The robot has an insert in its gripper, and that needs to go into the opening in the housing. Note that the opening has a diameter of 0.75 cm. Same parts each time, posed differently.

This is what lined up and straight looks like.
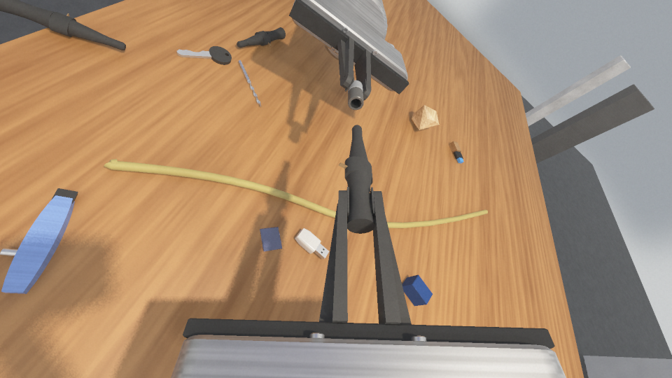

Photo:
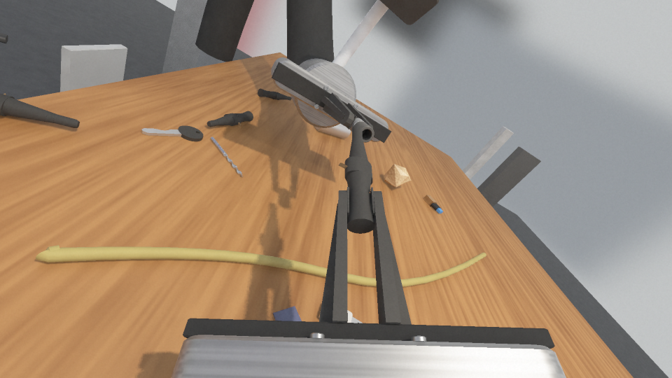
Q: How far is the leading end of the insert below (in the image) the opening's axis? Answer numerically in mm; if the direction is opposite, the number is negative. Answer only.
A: -5.8
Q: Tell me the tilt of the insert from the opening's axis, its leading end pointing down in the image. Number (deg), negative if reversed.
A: -21
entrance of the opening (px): (366, 134)
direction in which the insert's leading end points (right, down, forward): [0.03, -0.77, 0.64]

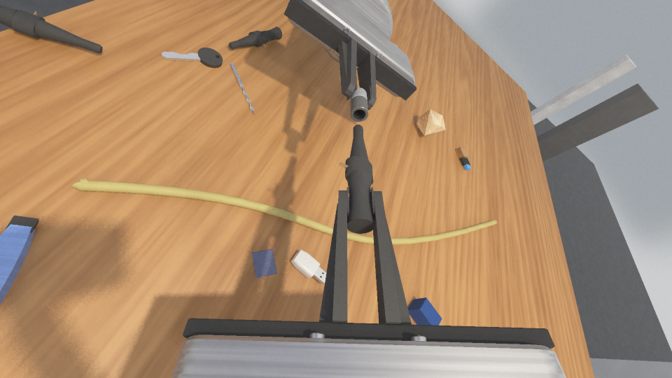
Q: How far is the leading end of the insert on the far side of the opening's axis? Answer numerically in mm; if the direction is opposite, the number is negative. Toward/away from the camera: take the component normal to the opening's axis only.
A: 8.4
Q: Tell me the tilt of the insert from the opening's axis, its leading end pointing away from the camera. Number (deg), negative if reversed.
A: 0
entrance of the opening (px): (359, 114)
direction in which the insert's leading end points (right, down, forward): [0.04, -0.77, 0.63]
